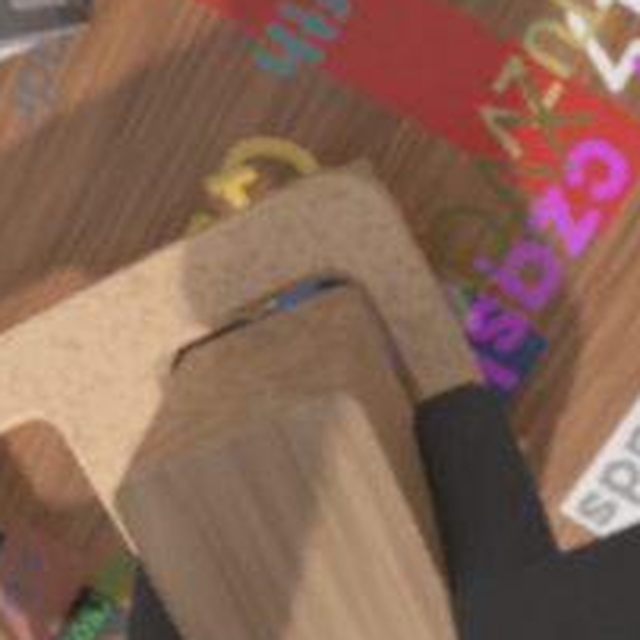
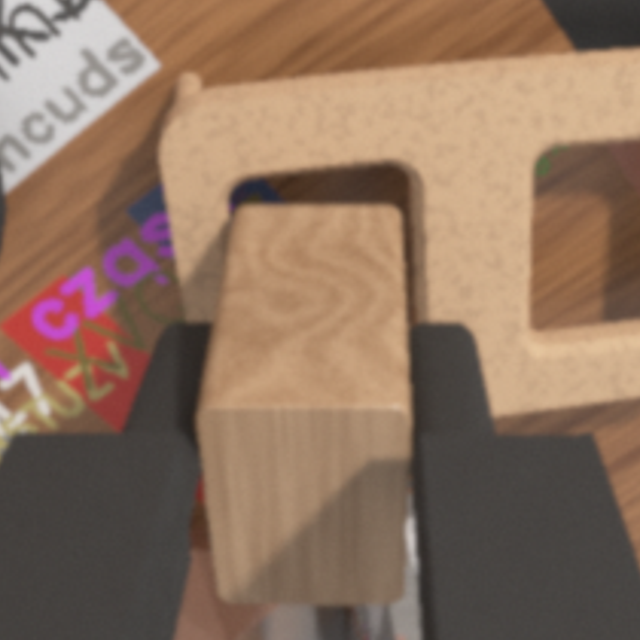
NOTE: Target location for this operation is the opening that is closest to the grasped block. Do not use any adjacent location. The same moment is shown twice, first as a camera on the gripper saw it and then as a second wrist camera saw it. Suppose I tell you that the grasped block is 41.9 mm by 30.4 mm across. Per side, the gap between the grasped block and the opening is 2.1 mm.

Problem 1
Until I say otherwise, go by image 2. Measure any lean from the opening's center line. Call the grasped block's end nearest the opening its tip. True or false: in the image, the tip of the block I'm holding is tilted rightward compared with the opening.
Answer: True
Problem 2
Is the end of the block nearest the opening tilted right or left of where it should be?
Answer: right
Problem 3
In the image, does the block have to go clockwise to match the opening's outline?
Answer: No.
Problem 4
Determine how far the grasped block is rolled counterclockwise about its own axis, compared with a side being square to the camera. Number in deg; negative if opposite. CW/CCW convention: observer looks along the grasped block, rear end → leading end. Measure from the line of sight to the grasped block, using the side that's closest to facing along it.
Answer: 4
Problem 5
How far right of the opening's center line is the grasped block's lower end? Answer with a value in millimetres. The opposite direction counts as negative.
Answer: -2
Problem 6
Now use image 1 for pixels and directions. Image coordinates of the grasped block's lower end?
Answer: (319, 435)
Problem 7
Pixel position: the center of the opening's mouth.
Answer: (315, 438)
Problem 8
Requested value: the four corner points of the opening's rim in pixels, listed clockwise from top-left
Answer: (156, 359), (344, 270), (472, 516), (287, 588)
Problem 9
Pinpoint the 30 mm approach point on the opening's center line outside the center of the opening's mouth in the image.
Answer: (283, 520)
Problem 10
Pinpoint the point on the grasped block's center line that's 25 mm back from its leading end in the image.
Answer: (314, 492)
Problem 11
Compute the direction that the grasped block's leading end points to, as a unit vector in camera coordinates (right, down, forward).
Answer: [0.09, -0.26, 0.96]
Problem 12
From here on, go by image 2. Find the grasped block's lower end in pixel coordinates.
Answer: (319, 300)
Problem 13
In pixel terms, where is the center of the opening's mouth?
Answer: (327, 282)
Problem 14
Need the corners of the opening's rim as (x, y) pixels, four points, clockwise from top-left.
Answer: (223, 186), (413, 165), (420, 367), (251, 387)
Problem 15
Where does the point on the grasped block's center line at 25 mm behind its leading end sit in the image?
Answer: (314, 381)
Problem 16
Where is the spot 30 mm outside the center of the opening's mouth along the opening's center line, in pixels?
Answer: (345, 375)
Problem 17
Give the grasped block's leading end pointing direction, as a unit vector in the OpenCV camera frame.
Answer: [0.00, -0.58, 0.81]
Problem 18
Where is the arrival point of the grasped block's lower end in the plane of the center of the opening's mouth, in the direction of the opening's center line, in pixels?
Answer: (317, 290)
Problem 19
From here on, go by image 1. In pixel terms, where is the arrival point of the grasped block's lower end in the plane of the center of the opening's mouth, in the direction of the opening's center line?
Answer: (322, 426)
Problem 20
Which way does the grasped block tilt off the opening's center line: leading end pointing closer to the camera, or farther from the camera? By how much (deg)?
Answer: 5° farther
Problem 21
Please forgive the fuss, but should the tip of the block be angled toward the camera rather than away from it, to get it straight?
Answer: Yes
